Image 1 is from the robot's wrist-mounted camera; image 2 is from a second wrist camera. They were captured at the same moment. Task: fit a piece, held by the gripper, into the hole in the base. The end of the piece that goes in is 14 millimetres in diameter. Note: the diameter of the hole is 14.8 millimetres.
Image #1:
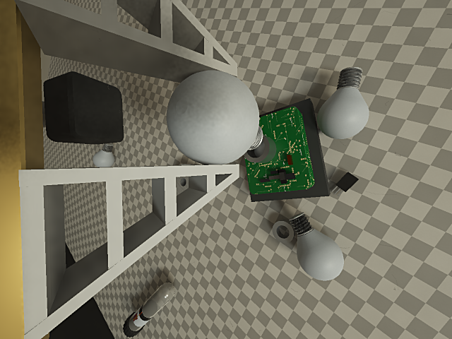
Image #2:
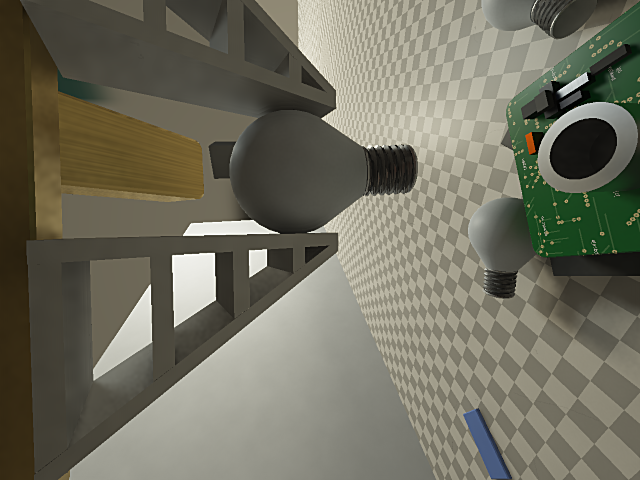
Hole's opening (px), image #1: x=255, y=147
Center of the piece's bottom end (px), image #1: x=250, y=136
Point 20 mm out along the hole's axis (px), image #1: x=242, y=144
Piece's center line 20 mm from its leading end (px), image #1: x=231, y=128
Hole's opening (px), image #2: x=579, y=149
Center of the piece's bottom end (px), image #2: x=407, y=169
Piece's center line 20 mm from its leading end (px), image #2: x=338, y=172
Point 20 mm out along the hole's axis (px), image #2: x=512, y=150
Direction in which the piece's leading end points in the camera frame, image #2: [0.99, -0.08, 0.14]
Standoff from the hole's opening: 39.4 mm
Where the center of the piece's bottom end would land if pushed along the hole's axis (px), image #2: x=524, y=166
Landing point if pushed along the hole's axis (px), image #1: x=275, y=145
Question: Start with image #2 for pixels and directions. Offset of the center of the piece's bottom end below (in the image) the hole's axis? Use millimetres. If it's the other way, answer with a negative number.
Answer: 4.4
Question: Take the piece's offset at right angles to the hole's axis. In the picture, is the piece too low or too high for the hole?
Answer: It's too low in the picture.
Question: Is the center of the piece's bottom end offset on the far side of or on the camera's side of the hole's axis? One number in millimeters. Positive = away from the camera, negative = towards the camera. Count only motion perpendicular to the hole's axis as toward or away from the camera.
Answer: 14.5
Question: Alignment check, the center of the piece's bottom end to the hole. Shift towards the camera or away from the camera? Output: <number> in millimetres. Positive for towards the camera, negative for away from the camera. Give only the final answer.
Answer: 14.5
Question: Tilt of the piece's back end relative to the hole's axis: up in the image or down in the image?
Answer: Down
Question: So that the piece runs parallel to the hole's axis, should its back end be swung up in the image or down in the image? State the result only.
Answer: Up
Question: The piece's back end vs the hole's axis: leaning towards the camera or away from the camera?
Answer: Away
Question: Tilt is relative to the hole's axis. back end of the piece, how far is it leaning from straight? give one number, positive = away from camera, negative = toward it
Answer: +2°
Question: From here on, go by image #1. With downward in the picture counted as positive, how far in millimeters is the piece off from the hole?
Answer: -5.4 mm
